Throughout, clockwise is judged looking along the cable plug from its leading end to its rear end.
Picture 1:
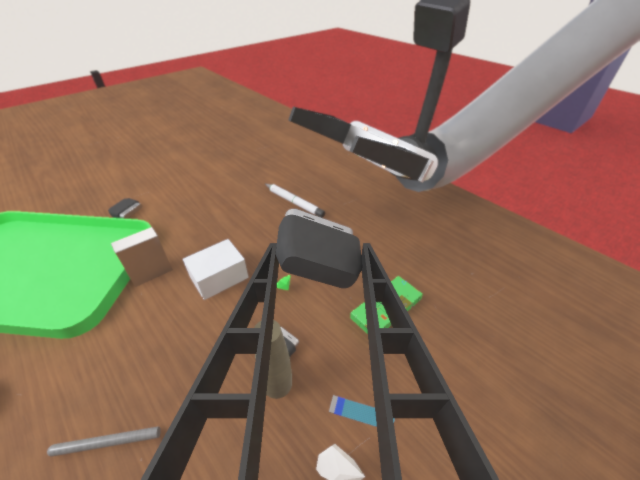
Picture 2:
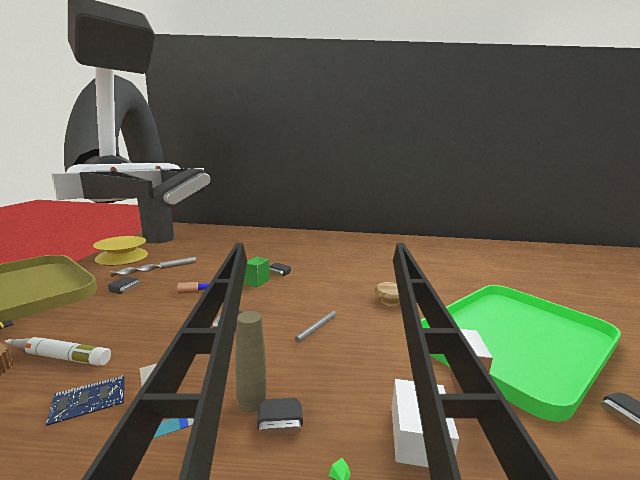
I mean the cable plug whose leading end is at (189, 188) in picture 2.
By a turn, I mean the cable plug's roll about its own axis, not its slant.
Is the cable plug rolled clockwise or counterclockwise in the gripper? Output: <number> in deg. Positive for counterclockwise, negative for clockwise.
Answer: 25.5
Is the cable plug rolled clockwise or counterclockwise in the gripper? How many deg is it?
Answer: Counterclockwise, 25.5°
